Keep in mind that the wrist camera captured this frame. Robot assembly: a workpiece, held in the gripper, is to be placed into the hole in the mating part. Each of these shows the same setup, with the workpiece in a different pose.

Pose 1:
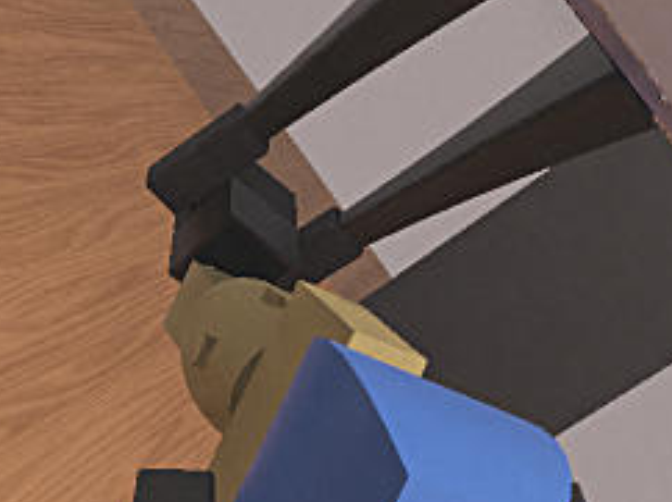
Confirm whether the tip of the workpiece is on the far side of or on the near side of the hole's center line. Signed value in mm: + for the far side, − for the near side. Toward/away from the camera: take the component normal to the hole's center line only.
+5.4

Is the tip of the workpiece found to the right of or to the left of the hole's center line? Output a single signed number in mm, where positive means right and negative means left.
-4.9

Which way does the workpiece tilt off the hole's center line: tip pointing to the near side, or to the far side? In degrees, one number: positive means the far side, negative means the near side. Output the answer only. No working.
+15

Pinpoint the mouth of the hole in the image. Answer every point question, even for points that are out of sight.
(234, 271)

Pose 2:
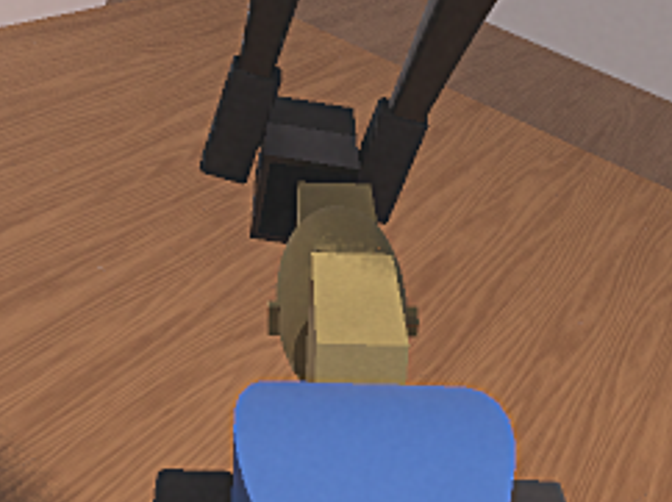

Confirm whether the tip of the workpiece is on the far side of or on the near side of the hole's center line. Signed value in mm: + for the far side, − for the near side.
+1.1

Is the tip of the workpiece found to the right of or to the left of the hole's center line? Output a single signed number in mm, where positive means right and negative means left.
+5.6

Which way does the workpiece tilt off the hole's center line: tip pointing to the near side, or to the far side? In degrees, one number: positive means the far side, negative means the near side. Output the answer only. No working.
-1

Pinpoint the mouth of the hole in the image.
(303, 204)

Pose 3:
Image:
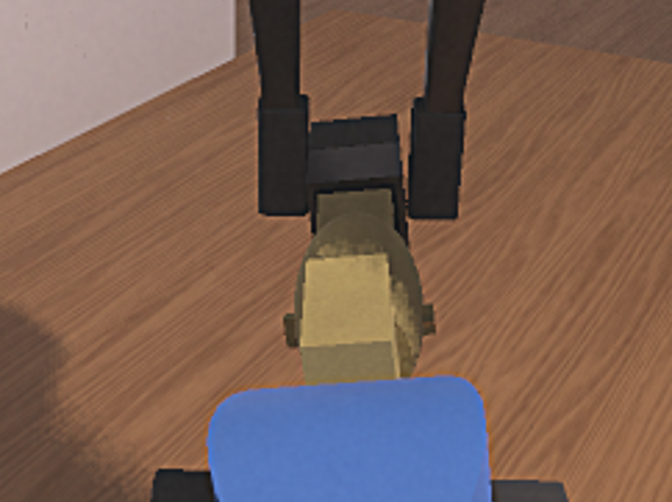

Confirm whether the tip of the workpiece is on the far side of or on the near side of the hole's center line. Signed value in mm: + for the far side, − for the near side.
-0.2

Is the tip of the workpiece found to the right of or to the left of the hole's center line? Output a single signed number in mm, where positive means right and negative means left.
0.0

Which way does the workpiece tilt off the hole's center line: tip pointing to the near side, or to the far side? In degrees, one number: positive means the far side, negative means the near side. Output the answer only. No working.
0

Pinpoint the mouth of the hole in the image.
(358, 222)
